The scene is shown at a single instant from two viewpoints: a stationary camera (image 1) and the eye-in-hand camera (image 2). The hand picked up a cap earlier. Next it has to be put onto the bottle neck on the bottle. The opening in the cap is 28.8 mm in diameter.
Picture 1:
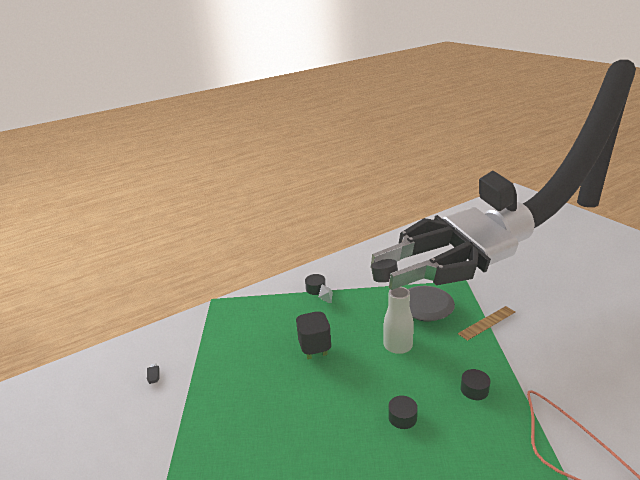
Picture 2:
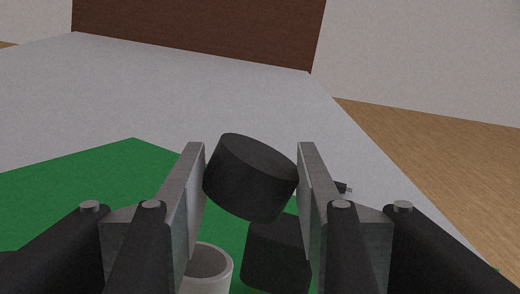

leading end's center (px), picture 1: (386, 277)
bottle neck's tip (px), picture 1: (399, 292)
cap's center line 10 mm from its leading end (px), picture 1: (384, 270)
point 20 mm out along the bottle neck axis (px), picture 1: (399, 279)
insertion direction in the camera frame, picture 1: [0.07, 0.85, 0.52]
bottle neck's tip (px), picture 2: (196, 259)
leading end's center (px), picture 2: (240, 197)
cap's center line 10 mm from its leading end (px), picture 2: (251, 175)
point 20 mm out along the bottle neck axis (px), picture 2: (204, 210)
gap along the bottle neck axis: 21 mm
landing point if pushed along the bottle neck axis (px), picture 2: (231, 246)
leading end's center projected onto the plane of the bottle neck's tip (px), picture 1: (386, 291)
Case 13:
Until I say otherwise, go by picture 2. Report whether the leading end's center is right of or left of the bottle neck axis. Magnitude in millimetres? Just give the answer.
12 mm right
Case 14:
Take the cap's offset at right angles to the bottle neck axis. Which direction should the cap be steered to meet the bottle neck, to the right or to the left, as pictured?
It should be steered to the left.
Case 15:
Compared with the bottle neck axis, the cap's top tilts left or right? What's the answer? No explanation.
right
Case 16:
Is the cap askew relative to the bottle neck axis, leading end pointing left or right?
left
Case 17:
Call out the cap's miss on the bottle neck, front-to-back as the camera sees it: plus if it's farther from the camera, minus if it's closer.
+12 mm
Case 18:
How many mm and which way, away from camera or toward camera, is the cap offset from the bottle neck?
12 mm away from the camera.
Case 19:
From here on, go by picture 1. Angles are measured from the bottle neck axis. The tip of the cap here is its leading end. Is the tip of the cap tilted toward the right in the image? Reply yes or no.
yes
